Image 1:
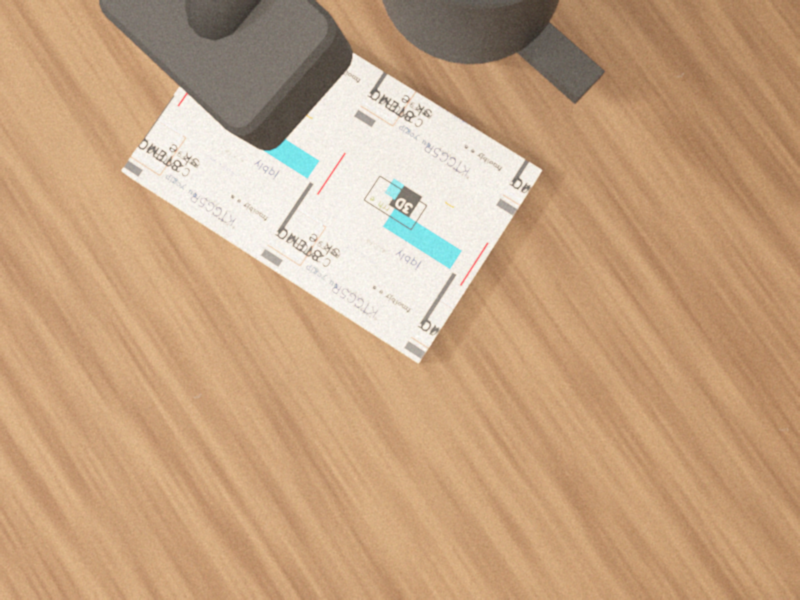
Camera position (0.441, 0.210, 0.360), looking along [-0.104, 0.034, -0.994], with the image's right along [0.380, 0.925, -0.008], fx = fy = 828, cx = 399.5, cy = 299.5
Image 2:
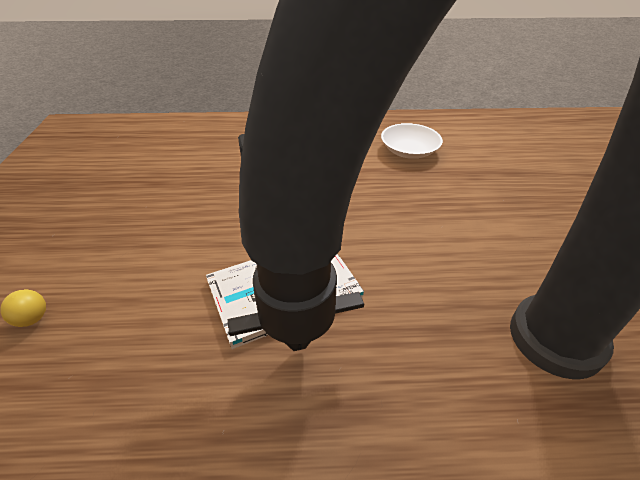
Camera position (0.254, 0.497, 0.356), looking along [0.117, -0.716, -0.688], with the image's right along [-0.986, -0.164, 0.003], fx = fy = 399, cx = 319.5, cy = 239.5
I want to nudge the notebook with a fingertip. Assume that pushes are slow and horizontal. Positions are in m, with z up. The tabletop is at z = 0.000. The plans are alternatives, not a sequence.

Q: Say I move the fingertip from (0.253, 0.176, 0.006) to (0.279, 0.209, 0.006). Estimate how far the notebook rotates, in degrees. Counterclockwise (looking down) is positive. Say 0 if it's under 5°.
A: -11

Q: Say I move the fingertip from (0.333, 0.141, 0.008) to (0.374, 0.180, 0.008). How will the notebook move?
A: It slides along with almost no turn.

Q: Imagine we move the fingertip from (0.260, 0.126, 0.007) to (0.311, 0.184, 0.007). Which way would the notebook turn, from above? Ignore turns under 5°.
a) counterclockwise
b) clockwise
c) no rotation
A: c

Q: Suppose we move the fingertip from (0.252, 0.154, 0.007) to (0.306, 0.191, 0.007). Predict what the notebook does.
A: It slides along with almost no turn.

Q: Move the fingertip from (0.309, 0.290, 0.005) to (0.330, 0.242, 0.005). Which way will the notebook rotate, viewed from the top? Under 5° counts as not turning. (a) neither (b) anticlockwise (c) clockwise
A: a
